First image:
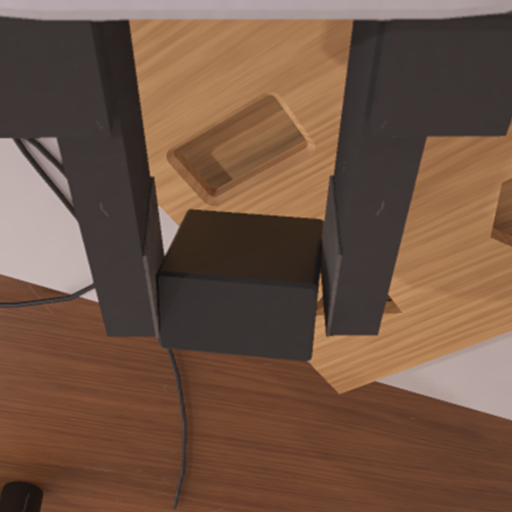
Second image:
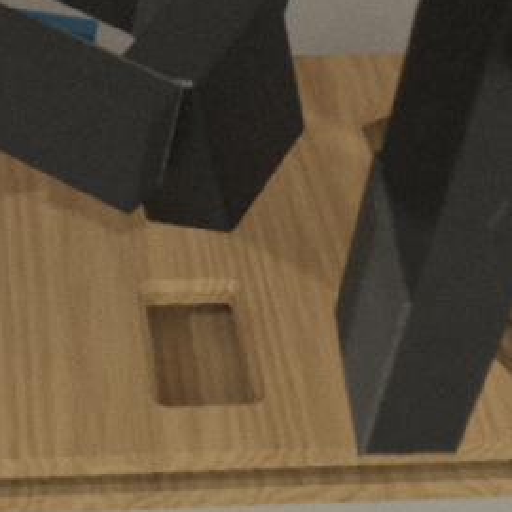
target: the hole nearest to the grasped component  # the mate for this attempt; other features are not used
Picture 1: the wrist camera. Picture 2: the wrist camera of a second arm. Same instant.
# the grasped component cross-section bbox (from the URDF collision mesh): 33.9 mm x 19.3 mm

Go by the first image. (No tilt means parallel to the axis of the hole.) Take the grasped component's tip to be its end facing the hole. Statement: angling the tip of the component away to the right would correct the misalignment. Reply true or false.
false
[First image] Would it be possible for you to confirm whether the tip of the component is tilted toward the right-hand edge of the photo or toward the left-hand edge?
It is tilted toward the right-hand edge.
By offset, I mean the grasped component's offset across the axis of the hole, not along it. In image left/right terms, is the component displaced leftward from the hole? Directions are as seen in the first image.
No
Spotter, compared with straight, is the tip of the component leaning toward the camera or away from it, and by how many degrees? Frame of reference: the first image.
Away from the camera, 16°
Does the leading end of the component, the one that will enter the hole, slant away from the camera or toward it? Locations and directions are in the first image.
away
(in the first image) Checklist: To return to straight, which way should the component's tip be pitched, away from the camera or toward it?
The tip should be pitched 16° toward the camera.
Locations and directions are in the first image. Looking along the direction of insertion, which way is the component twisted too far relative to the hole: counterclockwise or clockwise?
clockwise
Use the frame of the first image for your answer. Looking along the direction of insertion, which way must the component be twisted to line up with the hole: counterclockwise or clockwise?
counterclockwise
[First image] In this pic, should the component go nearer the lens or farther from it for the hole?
Farther
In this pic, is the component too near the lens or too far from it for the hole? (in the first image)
Too near
